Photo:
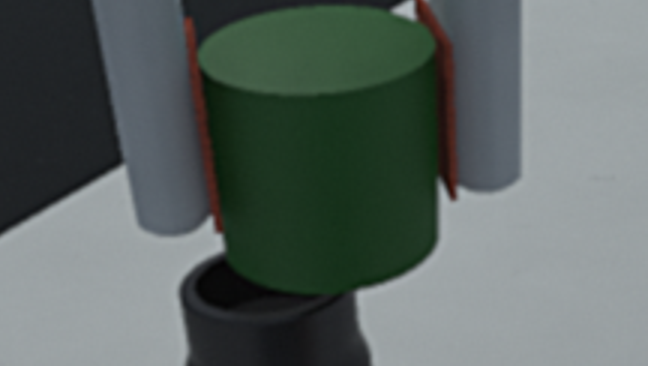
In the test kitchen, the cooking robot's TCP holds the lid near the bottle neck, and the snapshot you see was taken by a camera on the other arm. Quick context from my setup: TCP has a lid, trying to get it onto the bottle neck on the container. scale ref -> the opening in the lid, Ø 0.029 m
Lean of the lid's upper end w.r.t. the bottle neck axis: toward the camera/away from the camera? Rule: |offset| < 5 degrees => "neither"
neither
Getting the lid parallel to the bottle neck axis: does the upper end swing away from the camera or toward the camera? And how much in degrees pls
Away, 4.0 degrees
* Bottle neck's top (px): x=266, y=278
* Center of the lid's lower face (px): x=332, y=237
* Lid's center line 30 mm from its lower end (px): x=317, y=50
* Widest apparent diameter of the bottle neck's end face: 170 px
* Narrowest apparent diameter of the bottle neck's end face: 77 px
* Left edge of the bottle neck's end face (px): x=181, y=287
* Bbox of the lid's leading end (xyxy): [224, 187, 439, 295]
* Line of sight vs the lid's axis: 60.4 degrees
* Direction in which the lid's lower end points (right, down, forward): [0.04, 0.84, 0.55]
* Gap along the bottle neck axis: 5.0 mm
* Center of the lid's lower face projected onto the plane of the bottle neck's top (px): x=335, y=266
